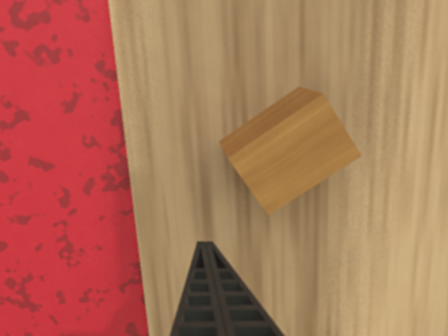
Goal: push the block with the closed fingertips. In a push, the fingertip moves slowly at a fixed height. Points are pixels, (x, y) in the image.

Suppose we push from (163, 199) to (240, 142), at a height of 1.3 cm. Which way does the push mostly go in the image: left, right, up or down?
right

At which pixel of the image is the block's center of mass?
(284, 148)

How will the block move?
It slides, and turns clockwise by about 25° (seen from above).
